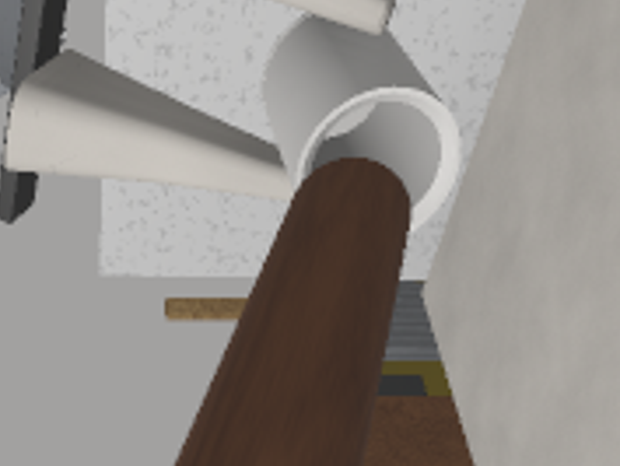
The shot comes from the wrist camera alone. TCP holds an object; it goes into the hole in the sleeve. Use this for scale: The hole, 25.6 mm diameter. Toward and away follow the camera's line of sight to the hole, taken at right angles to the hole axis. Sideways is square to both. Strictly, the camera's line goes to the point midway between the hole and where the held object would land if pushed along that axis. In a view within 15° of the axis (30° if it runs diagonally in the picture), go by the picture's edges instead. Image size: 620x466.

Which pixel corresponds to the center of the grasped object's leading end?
(348, 218)
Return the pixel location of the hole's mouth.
(377, 172)
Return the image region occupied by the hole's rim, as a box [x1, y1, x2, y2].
[311, 105, 443, 232]
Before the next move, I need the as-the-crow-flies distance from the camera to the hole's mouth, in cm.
21.0 cm
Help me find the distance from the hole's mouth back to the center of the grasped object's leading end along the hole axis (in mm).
14
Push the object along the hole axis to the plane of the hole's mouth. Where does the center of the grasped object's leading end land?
(335, 187)
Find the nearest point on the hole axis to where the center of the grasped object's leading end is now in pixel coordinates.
(392, 202)
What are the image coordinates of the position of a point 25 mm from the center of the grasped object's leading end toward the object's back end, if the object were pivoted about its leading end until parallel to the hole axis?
(376, 282)
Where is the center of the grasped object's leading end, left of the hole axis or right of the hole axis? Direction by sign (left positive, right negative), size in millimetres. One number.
8
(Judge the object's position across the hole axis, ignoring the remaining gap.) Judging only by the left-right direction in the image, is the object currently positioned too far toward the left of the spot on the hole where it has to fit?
Yes
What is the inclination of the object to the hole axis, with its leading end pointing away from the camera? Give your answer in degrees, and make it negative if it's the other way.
12
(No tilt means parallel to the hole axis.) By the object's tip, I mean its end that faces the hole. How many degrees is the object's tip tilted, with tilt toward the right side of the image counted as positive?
14°
